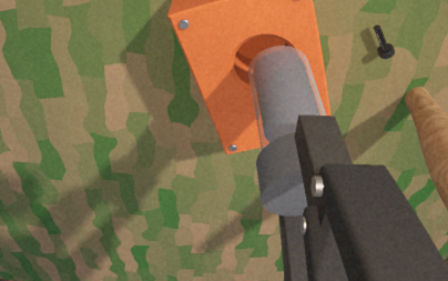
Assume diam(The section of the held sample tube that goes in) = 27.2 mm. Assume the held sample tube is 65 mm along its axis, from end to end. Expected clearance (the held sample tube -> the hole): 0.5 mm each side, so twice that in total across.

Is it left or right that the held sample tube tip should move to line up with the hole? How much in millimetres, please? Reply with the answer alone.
Left, 6 mm
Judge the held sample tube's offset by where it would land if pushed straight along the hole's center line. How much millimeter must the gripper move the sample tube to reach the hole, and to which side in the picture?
6 mm to the left
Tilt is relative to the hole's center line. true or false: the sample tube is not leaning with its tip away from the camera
true
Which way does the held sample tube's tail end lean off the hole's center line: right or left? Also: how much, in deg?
Right, 1°
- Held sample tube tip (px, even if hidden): [278, 68]
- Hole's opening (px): [264, 65]
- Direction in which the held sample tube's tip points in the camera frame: [-0.06, -0.86, 0.51]
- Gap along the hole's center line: 4 mm
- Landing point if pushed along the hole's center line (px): [277, 63]
